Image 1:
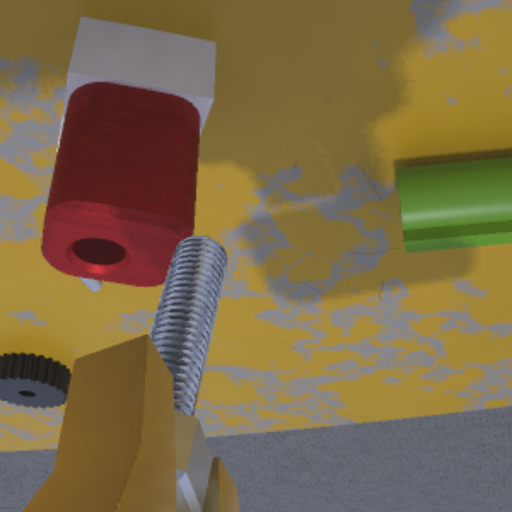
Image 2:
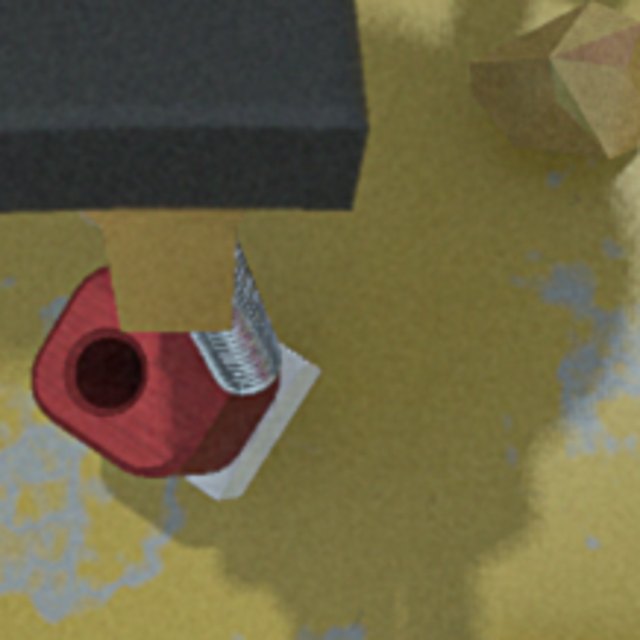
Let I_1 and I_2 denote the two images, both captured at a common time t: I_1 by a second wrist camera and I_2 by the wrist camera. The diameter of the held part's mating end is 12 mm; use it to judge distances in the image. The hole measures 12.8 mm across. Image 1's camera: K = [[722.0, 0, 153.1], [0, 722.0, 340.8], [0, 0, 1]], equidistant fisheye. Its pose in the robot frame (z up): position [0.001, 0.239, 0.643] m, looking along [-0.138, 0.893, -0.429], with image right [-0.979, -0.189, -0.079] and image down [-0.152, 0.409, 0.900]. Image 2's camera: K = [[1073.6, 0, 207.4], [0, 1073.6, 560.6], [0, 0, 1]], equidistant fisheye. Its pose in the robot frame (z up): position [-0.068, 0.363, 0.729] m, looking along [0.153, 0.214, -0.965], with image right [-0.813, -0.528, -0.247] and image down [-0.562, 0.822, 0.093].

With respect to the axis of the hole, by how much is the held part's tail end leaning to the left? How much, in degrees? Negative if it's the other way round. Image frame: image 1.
9
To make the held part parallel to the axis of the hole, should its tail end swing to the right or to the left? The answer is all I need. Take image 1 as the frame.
right
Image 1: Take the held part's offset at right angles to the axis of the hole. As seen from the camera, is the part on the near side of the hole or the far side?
near
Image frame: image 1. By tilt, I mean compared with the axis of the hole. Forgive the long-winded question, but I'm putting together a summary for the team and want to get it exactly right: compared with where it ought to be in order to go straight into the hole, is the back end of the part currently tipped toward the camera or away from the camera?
Toward
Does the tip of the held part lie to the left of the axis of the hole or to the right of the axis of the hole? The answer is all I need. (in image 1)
right
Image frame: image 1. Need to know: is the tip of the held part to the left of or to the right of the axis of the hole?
right
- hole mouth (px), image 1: [98, 256]
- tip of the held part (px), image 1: [201, 255]
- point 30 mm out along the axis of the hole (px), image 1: [82, 373]
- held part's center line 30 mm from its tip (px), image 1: [176, 351]
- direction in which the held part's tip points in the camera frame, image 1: [0.21, -0.69, 0.69]
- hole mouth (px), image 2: [105, 372]
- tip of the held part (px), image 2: [247, 362]
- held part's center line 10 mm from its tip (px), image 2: [234, 334]
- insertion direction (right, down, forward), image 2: [0.25, -0.09, 0.96]
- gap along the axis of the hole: 4 mm
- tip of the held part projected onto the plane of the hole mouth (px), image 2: [253, 364]
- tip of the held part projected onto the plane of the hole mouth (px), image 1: [202, 238]
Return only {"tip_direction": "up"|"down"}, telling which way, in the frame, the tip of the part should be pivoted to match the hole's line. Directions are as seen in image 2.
{"tip_direction": "up"}
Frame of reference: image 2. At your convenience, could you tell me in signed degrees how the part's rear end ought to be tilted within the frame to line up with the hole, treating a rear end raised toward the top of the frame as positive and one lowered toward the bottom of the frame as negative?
-20°
